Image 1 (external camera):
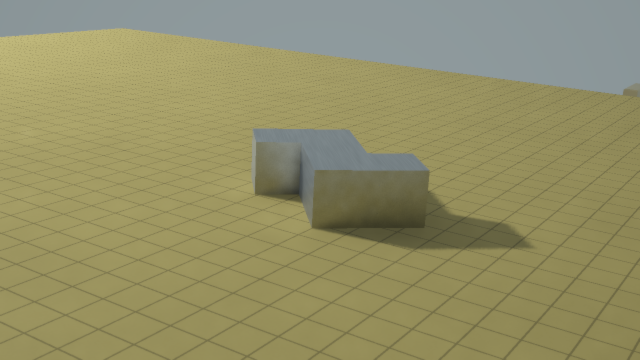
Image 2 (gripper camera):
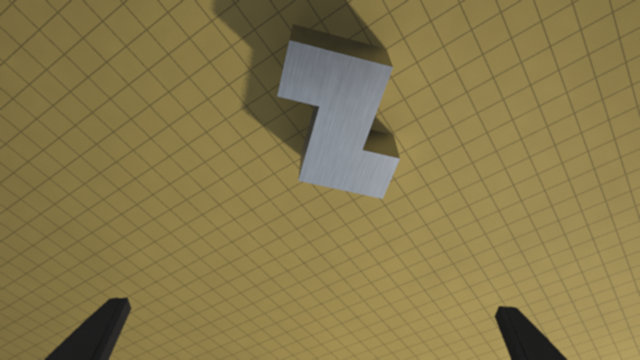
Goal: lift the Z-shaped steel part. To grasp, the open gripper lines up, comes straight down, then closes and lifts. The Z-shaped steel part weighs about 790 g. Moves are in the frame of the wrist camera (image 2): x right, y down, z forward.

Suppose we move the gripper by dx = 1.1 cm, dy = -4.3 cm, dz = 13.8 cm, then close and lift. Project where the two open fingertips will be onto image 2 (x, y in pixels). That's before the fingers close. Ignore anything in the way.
[246, 170] and [422, 174]

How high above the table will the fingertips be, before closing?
1.1 cm

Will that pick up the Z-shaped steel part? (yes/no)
no
